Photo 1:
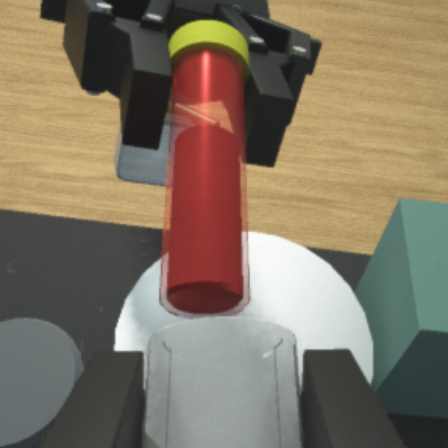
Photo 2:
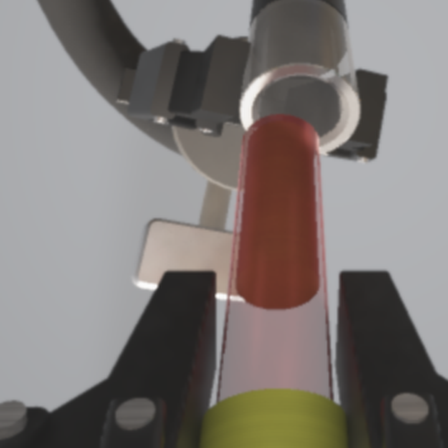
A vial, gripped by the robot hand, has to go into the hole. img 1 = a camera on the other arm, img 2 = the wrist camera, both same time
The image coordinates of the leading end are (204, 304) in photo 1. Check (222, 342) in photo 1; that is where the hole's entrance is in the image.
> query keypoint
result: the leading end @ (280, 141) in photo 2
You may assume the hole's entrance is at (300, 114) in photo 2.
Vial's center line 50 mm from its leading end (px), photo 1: (207, 128)
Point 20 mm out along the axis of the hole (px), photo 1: (222, 259)
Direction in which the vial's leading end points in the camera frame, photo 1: [0.05, 0.82, -0.57]
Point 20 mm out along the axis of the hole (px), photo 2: (301, 166)
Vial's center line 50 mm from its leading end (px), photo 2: (277, 312)
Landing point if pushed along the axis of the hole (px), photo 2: (281, 125)
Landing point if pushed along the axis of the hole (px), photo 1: (204, 334)

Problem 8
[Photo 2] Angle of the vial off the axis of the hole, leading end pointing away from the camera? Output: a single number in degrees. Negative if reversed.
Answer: 0

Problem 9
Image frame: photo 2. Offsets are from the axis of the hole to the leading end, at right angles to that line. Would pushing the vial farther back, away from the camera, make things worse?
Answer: Yes

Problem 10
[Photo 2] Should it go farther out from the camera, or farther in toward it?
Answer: Farther in toward the camera, 4 mm.

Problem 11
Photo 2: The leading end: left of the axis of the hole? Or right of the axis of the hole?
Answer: Left

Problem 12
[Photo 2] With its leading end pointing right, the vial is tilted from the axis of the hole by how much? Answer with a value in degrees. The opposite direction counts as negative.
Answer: 0

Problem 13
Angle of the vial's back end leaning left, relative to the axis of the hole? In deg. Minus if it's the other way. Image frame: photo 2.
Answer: 0
